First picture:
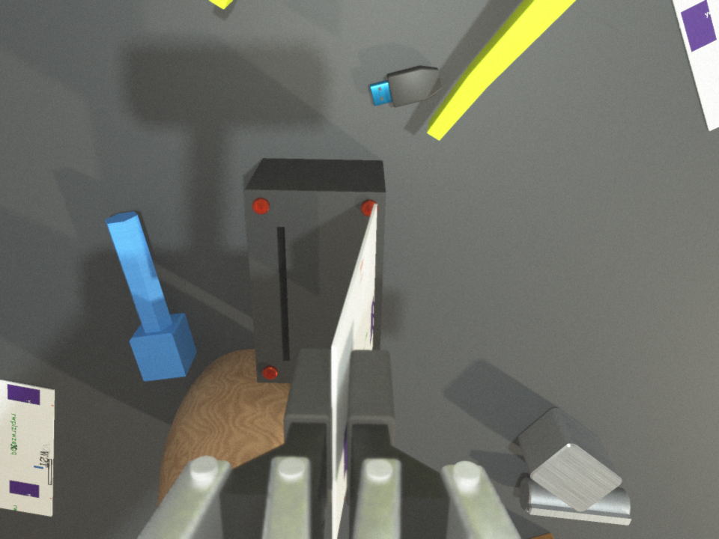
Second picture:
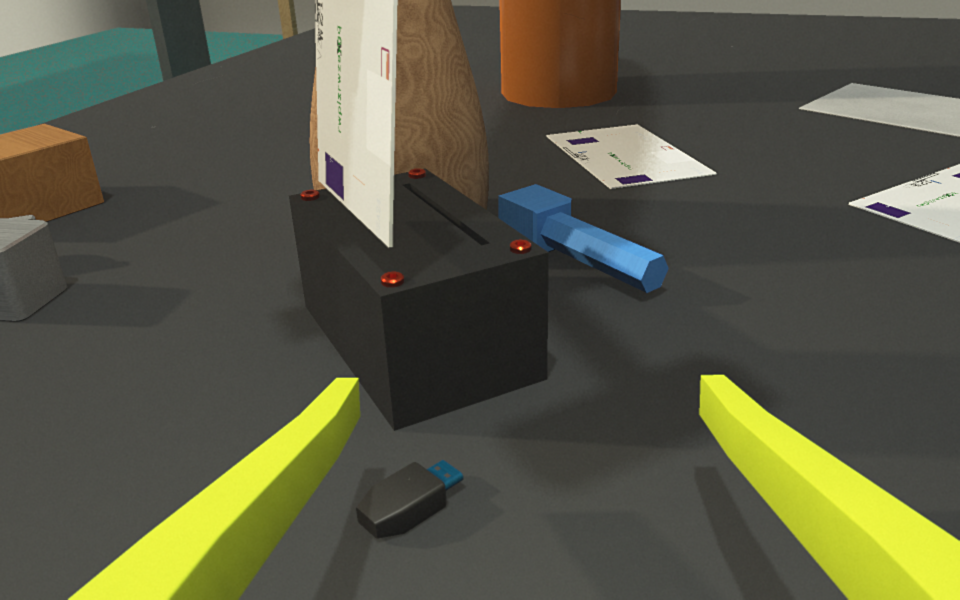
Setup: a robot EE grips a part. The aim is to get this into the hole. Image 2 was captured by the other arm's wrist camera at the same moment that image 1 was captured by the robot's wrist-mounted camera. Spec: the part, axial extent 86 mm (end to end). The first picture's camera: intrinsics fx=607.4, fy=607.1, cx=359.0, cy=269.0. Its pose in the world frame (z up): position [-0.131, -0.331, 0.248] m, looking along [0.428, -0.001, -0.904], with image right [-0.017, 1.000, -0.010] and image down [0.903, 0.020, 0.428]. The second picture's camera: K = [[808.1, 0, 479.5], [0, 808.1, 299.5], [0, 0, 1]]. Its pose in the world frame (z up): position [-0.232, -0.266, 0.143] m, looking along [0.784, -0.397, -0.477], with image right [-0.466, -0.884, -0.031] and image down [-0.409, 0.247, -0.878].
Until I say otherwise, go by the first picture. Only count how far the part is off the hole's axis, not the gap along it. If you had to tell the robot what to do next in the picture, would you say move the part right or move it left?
I'd say move it left.
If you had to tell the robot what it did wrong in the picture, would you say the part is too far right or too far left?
I'd say it's too far right.
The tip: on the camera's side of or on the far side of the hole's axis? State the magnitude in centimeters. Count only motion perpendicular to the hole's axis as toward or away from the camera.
camera's side, 1.8 cm
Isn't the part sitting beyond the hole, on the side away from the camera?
No
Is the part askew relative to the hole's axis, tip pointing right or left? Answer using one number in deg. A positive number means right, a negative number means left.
6
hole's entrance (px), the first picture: (283, 297)
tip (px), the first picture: (373, 278)
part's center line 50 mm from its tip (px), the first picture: (354, 360)
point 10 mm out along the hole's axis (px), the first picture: (280, 310)
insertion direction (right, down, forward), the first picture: [0.01, -0.43, 0.90]
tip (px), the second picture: (351, 211)
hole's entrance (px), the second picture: (442, 211)
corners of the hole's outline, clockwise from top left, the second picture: (401, 184), (409, 183), (490, 243), (481, 245)
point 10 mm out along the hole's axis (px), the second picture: (440, 180)
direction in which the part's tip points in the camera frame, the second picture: [-0.07, 0.90, 0.43]
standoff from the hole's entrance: 1.2 cm
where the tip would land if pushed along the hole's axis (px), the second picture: (356, 252)
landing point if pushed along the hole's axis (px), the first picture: (372, 263)
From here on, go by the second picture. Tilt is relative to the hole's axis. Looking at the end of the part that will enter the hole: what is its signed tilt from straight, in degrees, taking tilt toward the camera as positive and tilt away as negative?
2°
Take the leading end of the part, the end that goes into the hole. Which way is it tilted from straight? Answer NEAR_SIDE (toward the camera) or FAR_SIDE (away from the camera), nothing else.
NEAR_SIDE
